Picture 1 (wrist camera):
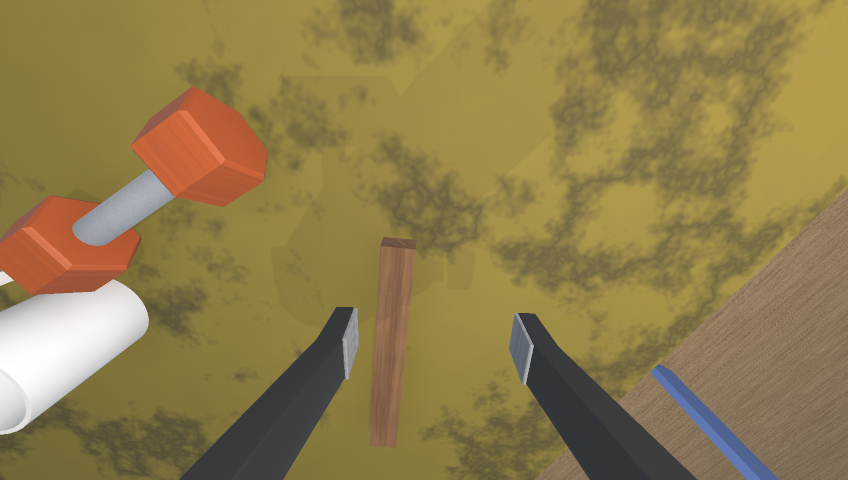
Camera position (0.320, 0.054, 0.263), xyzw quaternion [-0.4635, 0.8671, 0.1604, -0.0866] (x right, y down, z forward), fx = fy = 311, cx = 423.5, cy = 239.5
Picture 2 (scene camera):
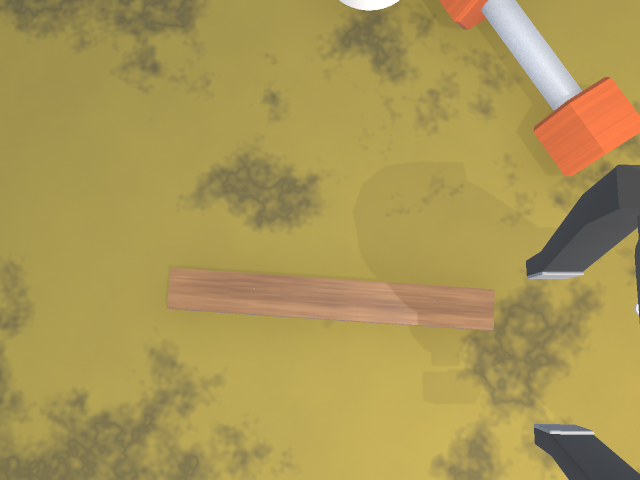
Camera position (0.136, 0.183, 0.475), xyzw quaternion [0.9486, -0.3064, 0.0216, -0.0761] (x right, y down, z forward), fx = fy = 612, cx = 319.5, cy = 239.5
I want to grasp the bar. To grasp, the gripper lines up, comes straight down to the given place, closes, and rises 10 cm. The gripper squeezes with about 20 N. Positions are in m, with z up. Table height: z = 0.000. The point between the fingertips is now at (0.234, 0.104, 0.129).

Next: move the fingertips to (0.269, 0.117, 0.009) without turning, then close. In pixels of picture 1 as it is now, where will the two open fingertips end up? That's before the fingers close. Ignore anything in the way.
(349, 217) and (441, 220)

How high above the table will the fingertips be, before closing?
0.009 m

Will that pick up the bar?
No
